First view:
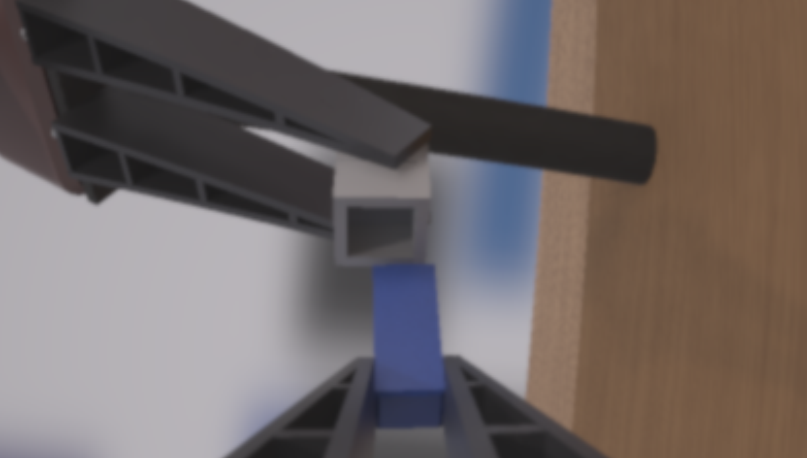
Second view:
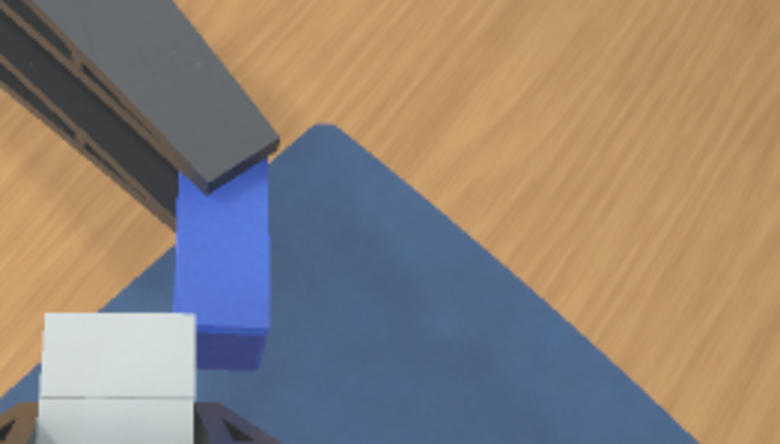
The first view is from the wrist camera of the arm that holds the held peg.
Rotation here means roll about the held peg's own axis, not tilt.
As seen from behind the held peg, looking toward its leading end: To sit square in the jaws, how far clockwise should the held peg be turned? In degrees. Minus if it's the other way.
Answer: -1

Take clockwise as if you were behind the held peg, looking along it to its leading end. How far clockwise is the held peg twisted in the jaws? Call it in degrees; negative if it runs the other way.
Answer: +1

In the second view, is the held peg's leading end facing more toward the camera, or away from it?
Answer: Toward
